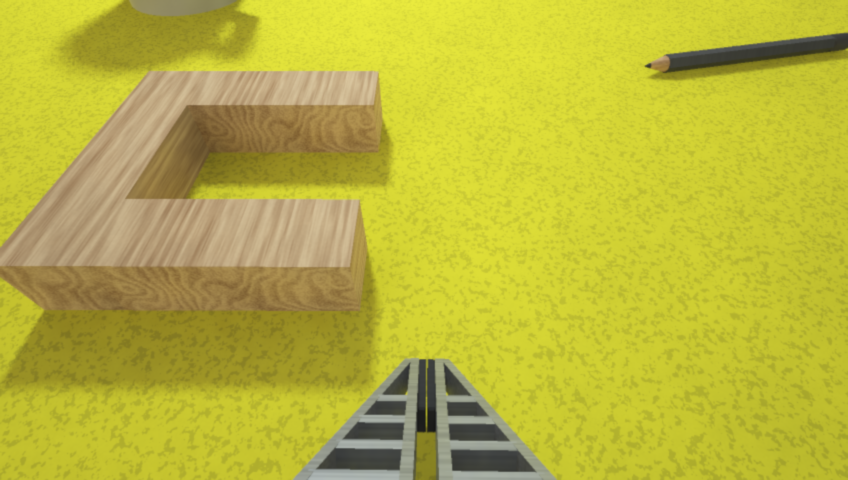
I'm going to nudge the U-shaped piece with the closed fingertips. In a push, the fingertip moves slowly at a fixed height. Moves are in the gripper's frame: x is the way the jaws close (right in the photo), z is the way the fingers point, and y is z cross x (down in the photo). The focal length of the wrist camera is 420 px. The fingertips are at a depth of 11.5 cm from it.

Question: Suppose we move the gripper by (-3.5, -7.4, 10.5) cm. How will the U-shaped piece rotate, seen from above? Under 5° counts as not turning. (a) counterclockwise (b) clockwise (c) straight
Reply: a

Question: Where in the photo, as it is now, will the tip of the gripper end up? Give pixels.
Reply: (355, 105)

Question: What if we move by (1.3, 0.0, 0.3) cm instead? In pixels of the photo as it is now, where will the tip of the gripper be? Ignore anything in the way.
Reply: (472, 364)

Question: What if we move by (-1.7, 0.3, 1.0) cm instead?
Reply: (370, 360)
